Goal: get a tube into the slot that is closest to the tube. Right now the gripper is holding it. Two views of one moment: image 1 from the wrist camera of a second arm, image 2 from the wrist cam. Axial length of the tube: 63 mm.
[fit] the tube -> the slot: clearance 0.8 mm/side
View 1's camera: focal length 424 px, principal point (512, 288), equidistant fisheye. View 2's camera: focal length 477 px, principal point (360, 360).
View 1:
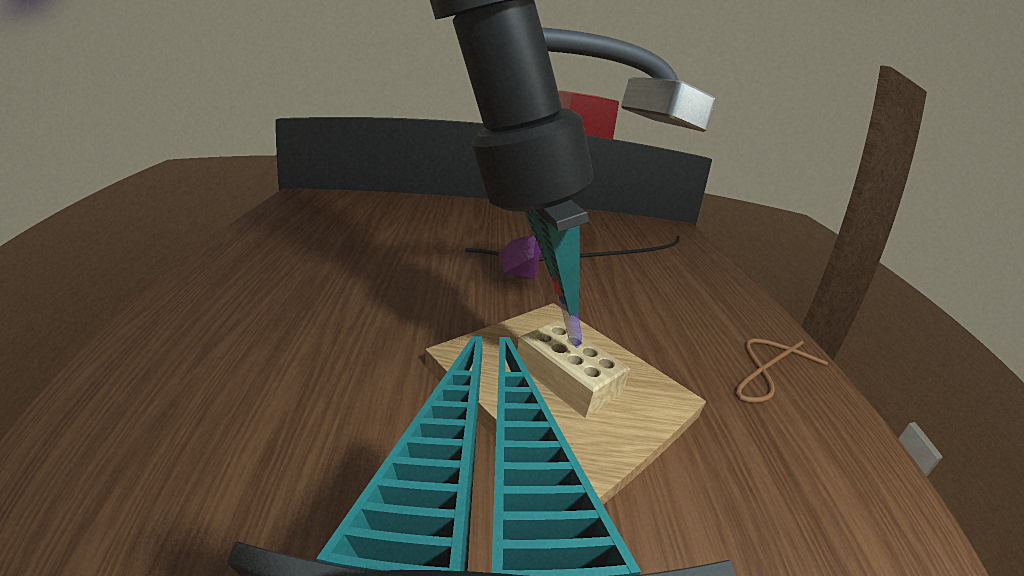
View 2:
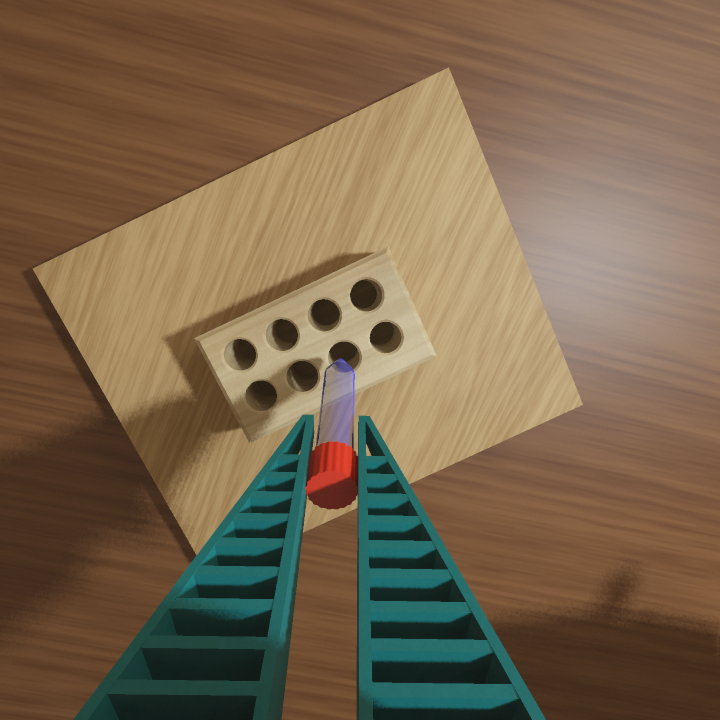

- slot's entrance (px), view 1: (575, 359)
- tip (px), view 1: (577, 346)
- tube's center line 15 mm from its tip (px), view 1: (574, 331)
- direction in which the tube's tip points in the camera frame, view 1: [0.25, 0.82, 0.51]
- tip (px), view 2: (340, 361)
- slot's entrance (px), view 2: (343, 357)
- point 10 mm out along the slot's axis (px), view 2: (344, 361)
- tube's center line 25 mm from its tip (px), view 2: (337, 401)
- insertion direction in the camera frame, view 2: [-0.04, -0.15, 0.99]
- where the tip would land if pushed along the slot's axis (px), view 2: (340, 357)
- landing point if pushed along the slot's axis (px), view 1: (574, 358)
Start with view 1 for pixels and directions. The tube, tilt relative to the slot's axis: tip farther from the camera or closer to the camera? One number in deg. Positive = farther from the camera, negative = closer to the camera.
9
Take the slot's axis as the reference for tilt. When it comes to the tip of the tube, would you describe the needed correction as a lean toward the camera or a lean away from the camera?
Toward
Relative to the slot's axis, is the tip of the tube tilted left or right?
right
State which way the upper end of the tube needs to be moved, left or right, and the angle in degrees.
Right, 19 degrees
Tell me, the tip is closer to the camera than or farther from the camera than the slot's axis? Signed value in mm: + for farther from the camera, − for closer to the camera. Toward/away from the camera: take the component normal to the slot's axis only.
1.1
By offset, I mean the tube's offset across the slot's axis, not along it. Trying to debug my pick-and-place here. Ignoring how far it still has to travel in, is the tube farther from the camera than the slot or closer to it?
Farther
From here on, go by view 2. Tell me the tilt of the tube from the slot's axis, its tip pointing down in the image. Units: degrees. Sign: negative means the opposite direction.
-21
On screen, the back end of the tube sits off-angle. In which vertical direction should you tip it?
Up
